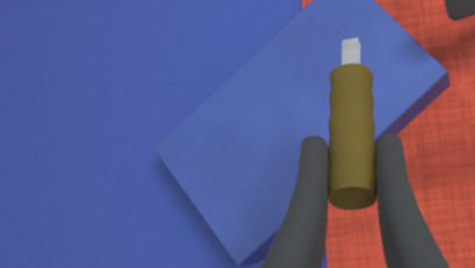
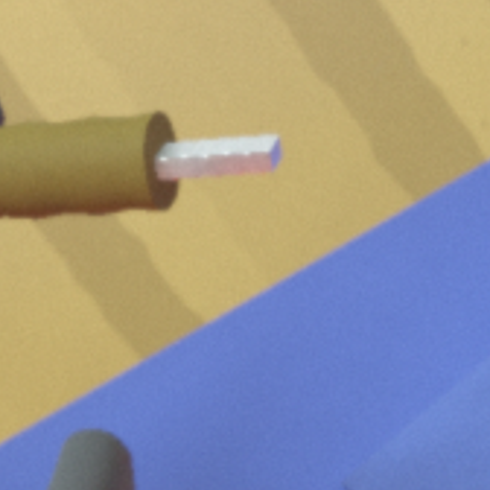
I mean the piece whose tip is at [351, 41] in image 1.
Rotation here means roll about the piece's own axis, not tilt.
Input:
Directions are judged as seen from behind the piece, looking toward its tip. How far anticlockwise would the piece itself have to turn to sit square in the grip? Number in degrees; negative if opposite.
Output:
-13
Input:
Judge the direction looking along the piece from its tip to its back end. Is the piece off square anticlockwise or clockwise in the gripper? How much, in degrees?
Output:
13 degrees clockwise
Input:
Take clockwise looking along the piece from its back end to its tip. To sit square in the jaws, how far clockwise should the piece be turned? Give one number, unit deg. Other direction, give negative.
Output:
13
